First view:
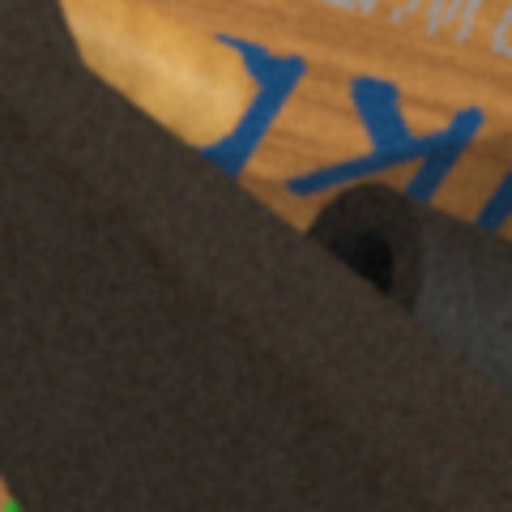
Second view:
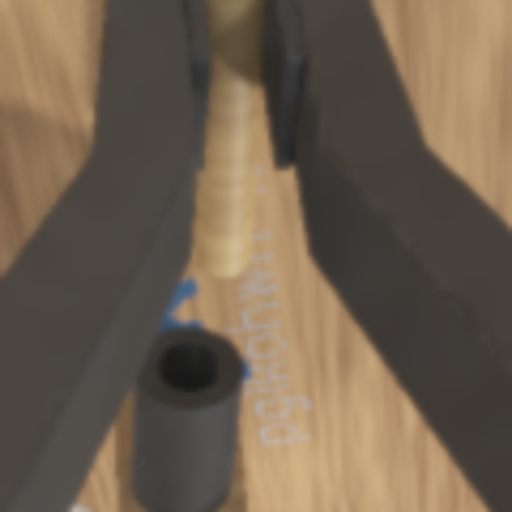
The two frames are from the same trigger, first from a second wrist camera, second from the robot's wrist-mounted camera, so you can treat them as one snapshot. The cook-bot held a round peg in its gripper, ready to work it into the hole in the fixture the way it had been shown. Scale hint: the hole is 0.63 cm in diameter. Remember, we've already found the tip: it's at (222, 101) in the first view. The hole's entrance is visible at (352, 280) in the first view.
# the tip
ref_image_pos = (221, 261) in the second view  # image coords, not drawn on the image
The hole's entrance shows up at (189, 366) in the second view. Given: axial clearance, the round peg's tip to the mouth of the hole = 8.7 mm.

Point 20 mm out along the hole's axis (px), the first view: (35, 141)
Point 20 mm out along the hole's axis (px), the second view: (198, 224)
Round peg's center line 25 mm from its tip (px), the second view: (230, 49)
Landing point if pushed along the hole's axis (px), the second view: (216, 320)
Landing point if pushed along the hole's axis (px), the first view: (353, 160)

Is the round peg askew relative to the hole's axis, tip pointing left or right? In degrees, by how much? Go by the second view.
Right, 1°

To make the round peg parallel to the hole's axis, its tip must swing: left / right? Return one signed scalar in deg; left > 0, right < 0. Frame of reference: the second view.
+1

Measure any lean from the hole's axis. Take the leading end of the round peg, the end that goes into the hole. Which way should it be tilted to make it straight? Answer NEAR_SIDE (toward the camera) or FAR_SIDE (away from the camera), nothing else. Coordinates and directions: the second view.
FAR_SIDE

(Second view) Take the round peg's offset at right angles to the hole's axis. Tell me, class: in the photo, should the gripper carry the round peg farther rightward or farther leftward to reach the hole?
It should carry it farther leftward.

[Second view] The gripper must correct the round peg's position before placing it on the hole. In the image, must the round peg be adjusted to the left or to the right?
To the left

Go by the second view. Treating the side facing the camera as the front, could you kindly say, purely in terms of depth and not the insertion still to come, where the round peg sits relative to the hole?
Behind it

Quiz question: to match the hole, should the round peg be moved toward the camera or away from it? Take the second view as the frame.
Toward it
